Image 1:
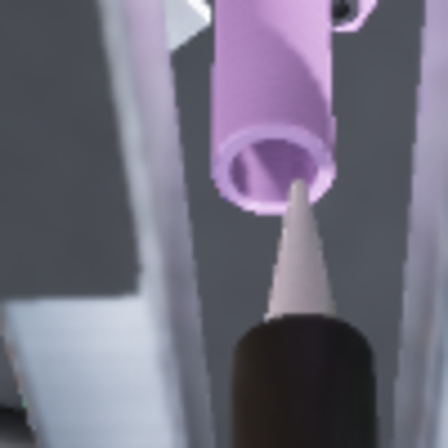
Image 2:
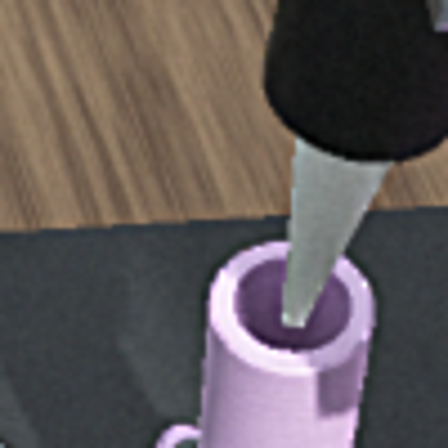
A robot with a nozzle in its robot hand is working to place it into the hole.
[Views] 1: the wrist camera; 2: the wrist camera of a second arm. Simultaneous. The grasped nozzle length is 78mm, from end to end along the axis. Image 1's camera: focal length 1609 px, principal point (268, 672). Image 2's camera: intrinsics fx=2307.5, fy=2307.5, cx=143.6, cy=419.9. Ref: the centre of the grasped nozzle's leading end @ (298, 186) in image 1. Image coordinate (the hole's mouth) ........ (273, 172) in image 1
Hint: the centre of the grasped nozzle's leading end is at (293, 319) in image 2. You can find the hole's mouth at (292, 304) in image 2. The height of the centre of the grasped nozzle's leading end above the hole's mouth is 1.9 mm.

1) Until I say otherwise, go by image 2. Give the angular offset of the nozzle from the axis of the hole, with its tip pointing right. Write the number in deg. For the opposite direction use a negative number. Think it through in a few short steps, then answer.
Tip at (293, 319)
30 mm back along its center line: (362, 87)
If it were straight, that would be at (323, 88)
The difference has a component of 38.2 px right
At about 12.91 px/mm, that's 38.2 / 12.91 = 3.0 mm
Its back end leans asin(3.0 / 30) = 6° that way, so its tip points left
=> -6

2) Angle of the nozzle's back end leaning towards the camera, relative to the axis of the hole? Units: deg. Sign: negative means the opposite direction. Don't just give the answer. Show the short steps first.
If it were straight, the nozzle would be seen about 37° from end-on
It's seen about 39° from end-on
Its back end leans 39 - 37 = 2° away from the camera, so its tip points towards the camera
=> -2

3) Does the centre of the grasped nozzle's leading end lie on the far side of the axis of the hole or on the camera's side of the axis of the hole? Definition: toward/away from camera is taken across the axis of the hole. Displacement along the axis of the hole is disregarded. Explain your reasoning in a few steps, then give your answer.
Image 2: tip at (293, 319), hole at (292, 304)
Image 1: tip at (298, 186), hole at (273, 172)
Let g be the gap along the axis, d the offset away from image 2's camera, and s the offset to the right in image 2
s ≈ 0.3 mm
In image 2 it looks -1.3 mm out along the axis: 0.6 g + 0.8 d = -1.3
In image 1 it looks 1.6 mm out along the axis: 0.7 g - 0.16 d - 0.69 s = 1.6
Solving: g = 1.9 mm, d = -3.0 mm
=> camera's side
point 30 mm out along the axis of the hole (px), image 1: (275, 367)
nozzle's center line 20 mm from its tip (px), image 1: (301, 301)
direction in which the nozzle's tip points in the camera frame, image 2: [-0.12, 0.56, 0.82]
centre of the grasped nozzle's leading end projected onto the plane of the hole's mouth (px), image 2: (292, 331)
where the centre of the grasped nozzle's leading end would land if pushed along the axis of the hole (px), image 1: (298, 174)
